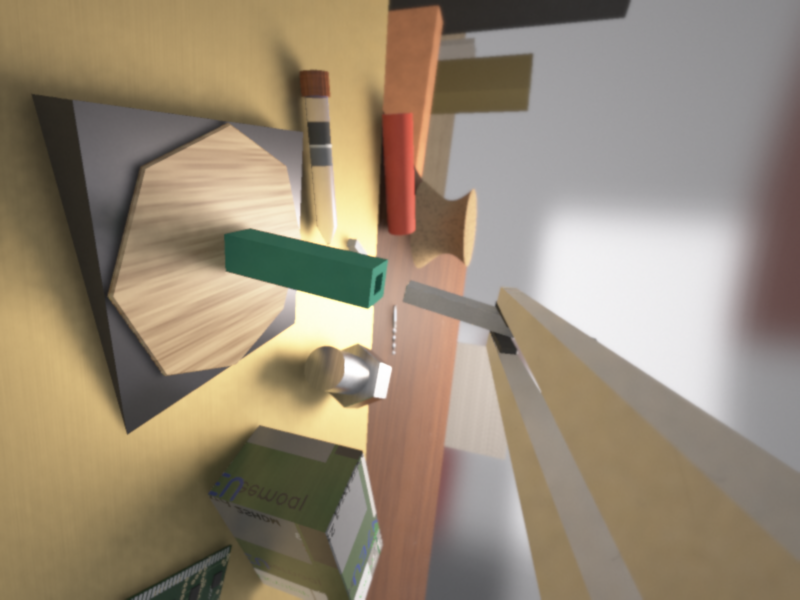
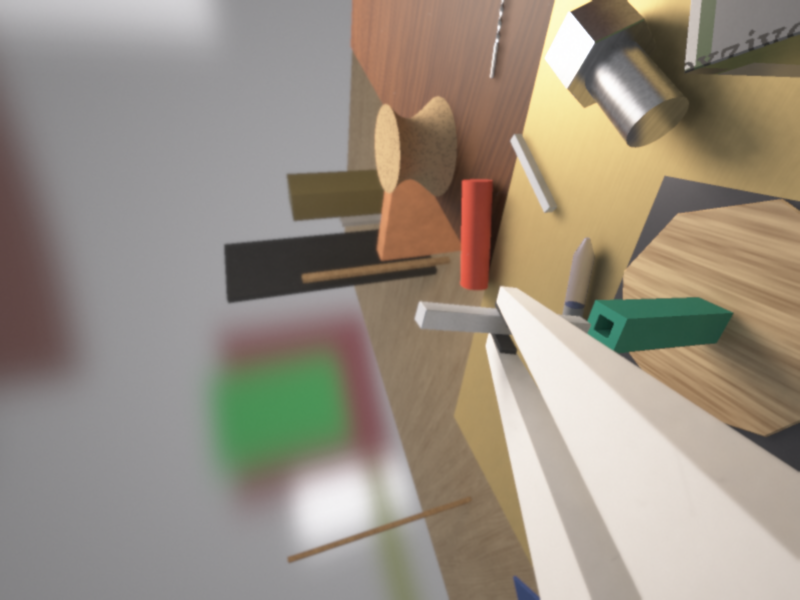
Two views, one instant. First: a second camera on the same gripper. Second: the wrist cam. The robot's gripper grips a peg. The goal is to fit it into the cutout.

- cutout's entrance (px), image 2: (603, 326)
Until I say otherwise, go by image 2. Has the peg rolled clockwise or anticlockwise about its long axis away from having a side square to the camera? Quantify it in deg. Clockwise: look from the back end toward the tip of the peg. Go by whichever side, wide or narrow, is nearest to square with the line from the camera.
25° clockwise
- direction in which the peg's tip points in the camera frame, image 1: [-0.94, -0.31, 0.16]
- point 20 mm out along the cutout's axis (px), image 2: (564, 329)
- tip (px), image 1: (406, 290)
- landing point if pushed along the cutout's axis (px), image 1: (378, 283)
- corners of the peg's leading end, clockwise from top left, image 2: (579, 316), (591, 324), (584, 340), (572, 331)
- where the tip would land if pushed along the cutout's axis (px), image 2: (603, 326)
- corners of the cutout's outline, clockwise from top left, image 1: (375, 277), (383, 272), (380, 290), (373, 295)
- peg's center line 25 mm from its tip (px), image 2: (529, 323)
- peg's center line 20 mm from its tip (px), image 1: (457, 307)
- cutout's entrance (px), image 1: (378, 283)
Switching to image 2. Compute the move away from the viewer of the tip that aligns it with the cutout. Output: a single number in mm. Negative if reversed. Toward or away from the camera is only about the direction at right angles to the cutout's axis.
0.1
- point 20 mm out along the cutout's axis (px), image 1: (428, 296)
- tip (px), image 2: (582, 328)
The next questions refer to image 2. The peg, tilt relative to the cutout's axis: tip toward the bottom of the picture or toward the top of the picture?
down
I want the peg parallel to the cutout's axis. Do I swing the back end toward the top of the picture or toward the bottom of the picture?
down
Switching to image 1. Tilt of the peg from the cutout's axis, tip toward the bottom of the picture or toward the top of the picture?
up
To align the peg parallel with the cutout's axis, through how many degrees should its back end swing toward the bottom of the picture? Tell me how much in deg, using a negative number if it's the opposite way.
-4
